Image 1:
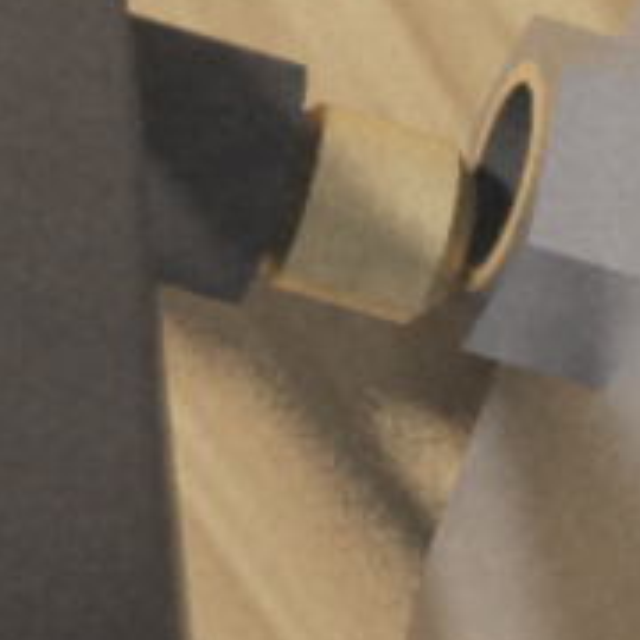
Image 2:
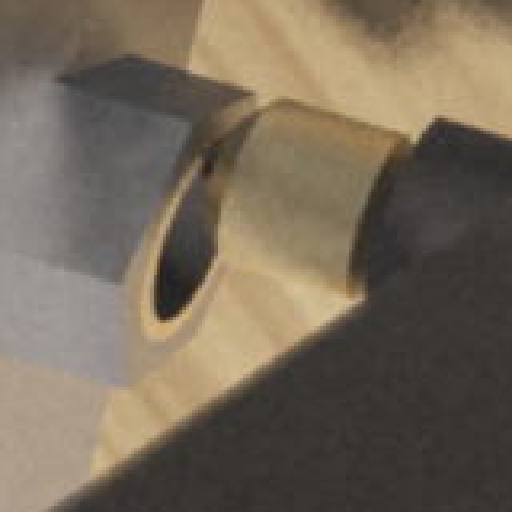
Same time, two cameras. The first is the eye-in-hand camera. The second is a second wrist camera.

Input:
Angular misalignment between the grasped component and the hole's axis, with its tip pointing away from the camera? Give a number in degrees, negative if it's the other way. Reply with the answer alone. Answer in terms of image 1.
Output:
0

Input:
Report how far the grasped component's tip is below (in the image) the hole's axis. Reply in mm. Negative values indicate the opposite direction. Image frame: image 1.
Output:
+5.3

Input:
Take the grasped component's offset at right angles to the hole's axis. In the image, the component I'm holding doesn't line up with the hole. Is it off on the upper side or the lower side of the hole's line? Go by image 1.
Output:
lower

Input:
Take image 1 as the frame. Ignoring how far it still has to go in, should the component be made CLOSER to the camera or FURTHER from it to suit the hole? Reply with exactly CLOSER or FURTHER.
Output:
CLOSER

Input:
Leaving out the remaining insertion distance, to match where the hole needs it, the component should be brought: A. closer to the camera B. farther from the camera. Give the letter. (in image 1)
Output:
A
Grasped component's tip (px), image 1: (453, 238)
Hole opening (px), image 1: (498, 174)
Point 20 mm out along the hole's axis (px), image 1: (232, 94)
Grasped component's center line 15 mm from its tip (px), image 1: (256, 179)
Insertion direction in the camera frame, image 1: [0.95, 0.30, 0.06]
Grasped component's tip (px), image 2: (232, 172)
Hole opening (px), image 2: (195, 236)
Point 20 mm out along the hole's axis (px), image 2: (441, 310)
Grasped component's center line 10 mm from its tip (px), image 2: (356, 209)
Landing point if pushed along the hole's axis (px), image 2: (215, 167)
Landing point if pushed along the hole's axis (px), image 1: (471, 243)

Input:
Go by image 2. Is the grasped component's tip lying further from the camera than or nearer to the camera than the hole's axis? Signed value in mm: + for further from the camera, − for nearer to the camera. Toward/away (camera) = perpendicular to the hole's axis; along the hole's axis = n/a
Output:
-1.6

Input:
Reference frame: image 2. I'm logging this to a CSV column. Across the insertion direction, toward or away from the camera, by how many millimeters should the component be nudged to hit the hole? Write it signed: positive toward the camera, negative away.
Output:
-1.6
